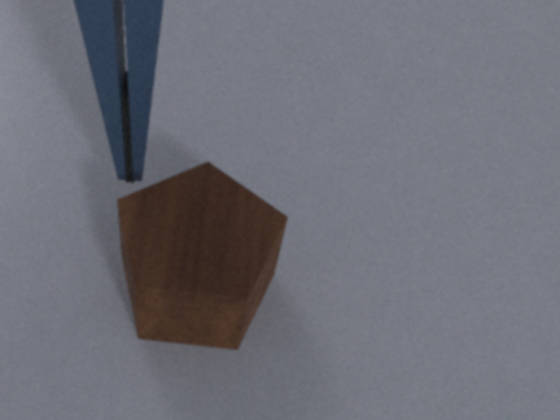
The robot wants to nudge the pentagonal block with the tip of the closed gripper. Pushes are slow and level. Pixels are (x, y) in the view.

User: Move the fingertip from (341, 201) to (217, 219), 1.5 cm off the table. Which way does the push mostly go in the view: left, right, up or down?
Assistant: left

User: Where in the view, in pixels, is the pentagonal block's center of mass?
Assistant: (196, 260)

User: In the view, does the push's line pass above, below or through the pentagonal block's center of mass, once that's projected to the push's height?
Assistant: Above it

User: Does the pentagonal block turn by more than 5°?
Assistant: Yes
